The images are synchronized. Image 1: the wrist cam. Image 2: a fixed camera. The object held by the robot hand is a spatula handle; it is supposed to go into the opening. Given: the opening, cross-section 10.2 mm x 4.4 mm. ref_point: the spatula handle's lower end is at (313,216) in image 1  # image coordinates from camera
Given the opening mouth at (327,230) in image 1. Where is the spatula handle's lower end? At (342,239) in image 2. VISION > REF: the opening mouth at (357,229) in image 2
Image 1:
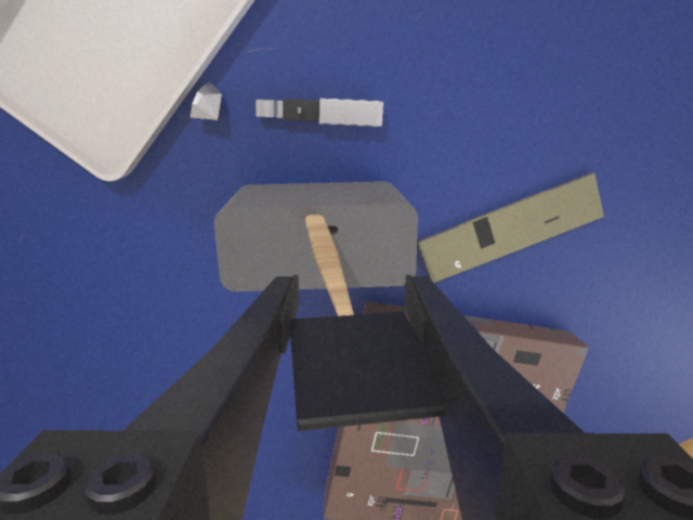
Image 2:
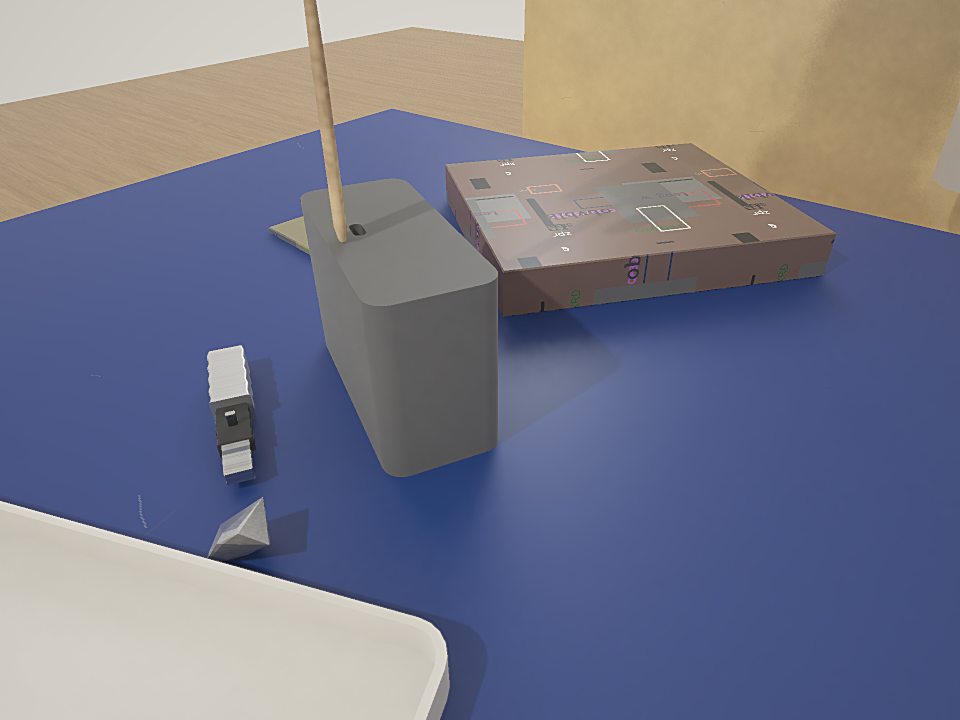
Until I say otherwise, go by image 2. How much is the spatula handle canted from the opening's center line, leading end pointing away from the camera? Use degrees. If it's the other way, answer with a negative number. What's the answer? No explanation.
-5.4
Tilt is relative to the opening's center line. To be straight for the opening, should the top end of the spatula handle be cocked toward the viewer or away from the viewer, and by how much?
Toward the viewer, 5.4°
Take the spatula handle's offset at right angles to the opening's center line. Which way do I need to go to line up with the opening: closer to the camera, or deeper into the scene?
Deeper into the scene.
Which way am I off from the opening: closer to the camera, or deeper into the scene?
Closer to the camera.
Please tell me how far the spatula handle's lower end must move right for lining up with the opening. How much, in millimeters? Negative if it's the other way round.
5.4
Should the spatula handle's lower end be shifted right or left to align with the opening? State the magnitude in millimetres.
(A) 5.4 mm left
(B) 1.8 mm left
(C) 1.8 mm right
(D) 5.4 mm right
D
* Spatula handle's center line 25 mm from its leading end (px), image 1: (318,232)
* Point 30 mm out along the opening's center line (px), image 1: (329,249)
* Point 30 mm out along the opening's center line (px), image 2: (345,139)
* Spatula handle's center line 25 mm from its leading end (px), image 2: (331,161)
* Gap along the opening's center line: 0.4 mm
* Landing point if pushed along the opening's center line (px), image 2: (342,240)
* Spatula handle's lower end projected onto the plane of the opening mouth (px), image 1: (313,216)
